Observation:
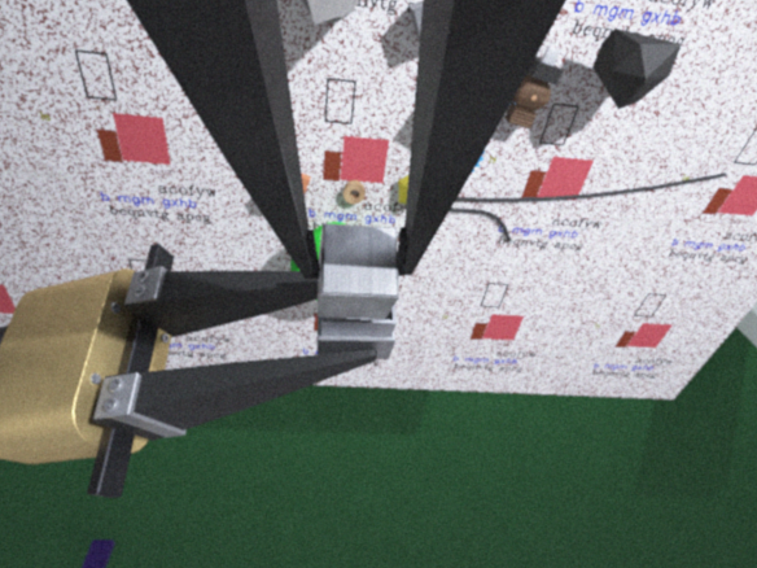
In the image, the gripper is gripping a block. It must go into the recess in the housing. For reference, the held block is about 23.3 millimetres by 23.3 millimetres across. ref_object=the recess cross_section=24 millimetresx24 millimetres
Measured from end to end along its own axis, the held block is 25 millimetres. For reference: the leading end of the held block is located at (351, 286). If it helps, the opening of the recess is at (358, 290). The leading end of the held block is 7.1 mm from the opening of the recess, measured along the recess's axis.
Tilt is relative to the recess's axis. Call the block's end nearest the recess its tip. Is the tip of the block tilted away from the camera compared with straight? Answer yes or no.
yes

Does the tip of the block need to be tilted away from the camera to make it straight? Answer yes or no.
no

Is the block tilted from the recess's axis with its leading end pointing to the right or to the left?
left

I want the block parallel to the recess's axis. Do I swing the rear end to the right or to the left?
left

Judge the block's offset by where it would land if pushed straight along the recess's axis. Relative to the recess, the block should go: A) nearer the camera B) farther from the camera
B

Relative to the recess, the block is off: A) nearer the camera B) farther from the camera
A

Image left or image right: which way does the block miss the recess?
Image left

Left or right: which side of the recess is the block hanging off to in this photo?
left

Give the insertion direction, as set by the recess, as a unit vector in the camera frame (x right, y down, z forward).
[-0.10, 0.50, 0.86]

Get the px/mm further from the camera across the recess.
2.3

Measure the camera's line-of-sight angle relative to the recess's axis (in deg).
32

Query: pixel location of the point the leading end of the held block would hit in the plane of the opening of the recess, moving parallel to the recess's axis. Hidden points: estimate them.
(349, 296)

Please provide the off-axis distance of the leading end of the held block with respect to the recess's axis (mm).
4.4
